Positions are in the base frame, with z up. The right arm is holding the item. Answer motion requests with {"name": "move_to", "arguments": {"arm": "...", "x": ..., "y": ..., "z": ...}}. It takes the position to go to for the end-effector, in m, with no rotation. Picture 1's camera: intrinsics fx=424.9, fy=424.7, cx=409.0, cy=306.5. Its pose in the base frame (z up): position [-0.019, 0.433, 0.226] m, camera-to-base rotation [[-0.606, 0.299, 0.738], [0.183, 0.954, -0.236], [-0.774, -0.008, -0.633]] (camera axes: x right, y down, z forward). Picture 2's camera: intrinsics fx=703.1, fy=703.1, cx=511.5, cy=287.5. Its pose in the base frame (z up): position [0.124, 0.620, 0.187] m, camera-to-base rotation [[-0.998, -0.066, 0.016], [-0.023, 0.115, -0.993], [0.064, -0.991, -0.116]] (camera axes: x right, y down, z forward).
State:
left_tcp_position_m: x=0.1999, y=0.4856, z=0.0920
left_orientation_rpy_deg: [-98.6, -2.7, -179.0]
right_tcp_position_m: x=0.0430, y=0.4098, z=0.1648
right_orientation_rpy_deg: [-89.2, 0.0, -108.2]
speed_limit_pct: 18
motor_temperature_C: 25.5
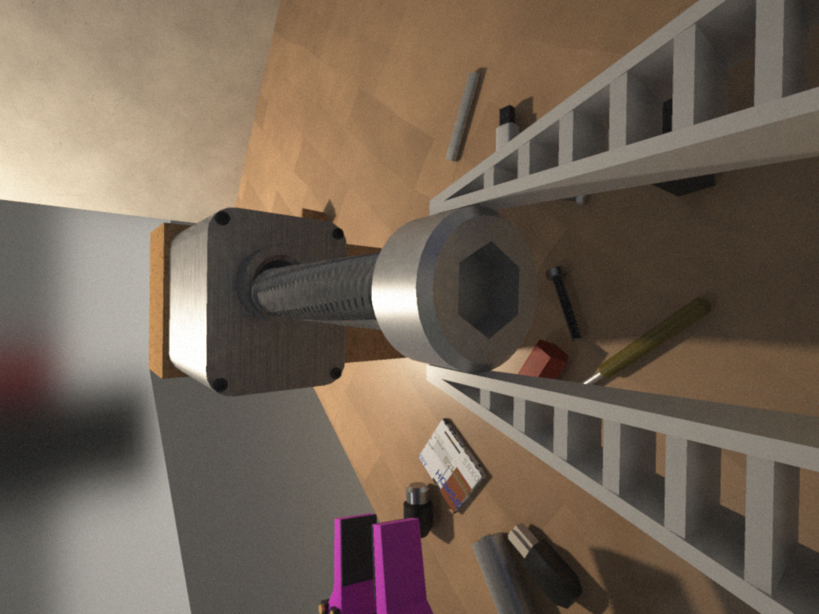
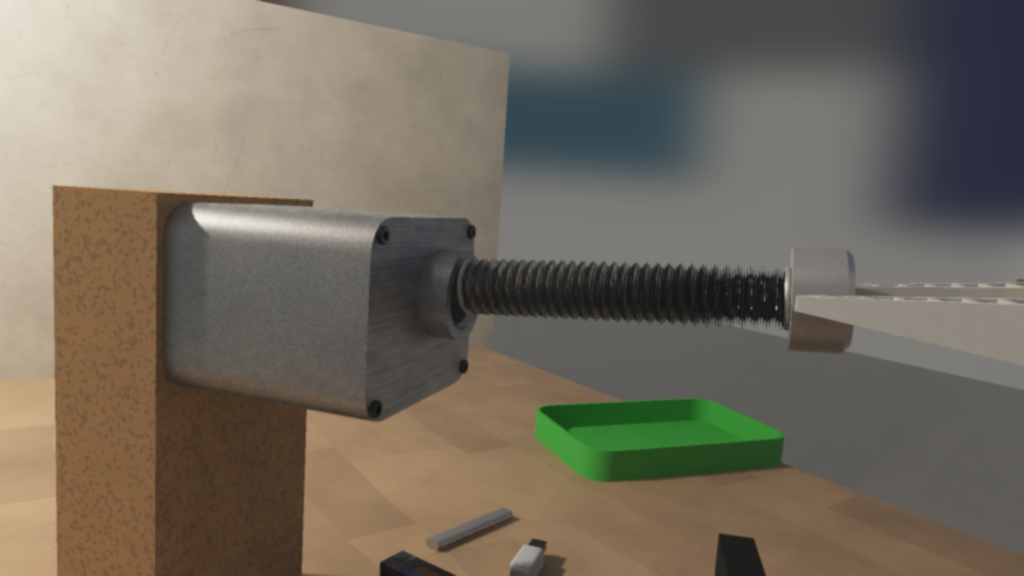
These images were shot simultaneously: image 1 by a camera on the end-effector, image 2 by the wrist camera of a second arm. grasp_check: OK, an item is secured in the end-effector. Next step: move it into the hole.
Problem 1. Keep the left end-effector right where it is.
{"name": "move_to", "arguments": {"arm": "left", "x": 0.1999, "y": 0.4856, "z": 0.0920}}
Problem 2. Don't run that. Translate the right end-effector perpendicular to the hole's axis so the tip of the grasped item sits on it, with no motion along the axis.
{"name": "move_to", "arguments": {"arm": "right", "x": 0.0418, "y": 0.4062, "z": 0.1606}}
